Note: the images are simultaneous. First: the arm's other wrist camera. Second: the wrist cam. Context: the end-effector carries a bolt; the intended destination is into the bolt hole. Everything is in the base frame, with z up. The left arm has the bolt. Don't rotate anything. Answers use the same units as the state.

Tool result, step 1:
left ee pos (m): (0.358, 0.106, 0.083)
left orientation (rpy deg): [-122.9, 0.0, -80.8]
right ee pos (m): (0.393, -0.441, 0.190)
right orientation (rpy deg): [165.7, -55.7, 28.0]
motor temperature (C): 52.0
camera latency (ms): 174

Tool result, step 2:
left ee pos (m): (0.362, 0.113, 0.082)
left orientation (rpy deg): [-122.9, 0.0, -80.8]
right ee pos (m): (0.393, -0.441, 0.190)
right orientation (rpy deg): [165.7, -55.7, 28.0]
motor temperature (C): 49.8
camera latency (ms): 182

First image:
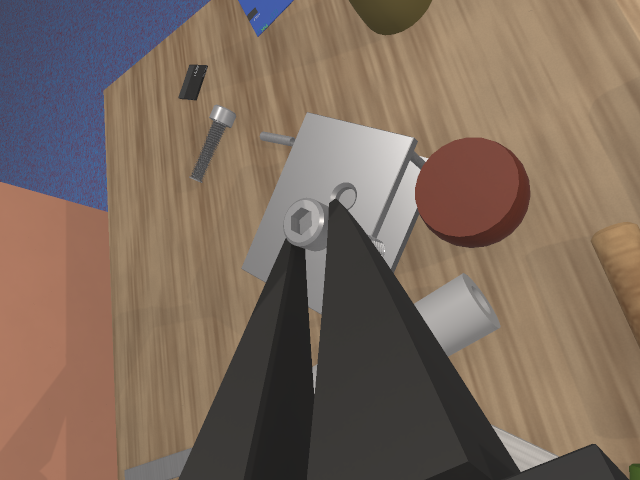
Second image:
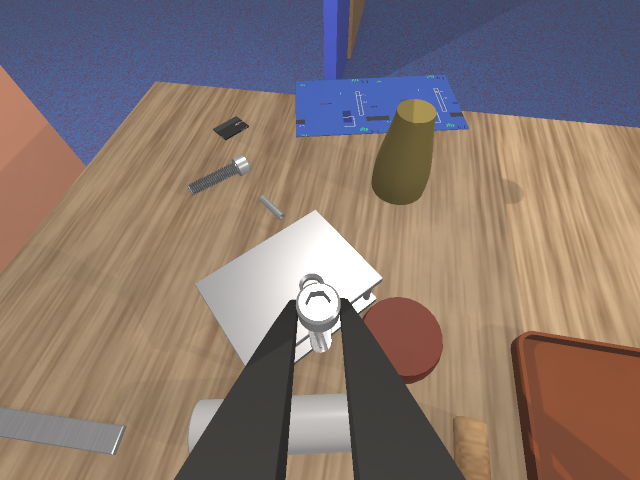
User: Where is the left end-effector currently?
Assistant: (0.362, 0.113, 0.082)
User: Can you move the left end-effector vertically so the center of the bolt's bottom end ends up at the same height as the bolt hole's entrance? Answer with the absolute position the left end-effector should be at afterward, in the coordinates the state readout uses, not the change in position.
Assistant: (0.362, 0.113, 0.072)
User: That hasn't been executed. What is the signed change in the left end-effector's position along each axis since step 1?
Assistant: (0.004, 0.007, -0.001)
